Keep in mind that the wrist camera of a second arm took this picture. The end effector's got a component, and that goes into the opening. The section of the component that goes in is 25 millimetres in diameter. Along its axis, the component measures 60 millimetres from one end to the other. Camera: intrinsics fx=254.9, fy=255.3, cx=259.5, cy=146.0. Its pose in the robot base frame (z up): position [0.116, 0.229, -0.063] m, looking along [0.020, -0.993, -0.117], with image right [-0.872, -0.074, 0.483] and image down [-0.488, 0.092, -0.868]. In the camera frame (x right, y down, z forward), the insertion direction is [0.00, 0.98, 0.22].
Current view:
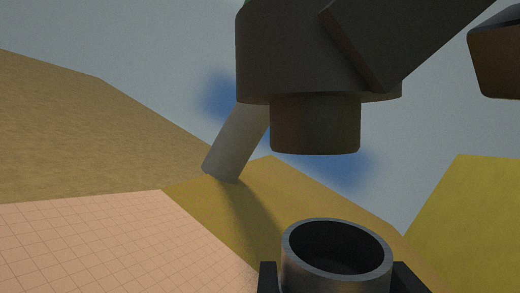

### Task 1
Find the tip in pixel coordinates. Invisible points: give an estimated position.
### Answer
(313, 149)

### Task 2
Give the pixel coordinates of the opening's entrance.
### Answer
(334, 242)

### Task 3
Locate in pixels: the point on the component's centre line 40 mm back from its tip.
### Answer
(314, 3)

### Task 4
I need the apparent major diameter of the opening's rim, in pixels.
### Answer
97 px

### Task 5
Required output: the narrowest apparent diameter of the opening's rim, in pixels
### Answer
51 px

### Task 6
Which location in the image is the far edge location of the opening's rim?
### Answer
(333, 221)

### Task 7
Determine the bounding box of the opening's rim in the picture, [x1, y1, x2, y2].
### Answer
[289, 220, 384, 275]

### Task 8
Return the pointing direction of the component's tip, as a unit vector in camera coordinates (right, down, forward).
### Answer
[0.01, 1.00, 0.09]

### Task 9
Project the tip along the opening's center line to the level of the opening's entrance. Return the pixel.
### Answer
(309, 238)

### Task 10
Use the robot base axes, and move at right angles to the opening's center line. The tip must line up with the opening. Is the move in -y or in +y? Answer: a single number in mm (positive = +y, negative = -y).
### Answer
+1.5

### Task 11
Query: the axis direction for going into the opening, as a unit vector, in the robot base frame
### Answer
[-0.47, -0.12, -0.87]

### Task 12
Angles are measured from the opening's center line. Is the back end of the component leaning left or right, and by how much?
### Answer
Left, 2°

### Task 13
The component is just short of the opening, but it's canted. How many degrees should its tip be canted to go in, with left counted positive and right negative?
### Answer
+2°

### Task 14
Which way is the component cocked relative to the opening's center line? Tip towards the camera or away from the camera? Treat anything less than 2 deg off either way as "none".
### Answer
towards

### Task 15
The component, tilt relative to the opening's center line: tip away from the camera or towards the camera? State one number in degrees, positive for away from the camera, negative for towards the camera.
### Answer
-7

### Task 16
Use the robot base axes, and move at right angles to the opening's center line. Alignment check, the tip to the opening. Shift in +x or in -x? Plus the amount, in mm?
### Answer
-x, 6.6 mm

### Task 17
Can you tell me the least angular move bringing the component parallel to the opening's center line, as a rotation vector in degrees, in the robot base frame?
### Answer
[-6, -1, 3]

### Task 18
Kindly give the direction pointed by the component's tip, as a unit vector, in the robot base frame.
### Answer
[-0.49, 0.00, -0.87]
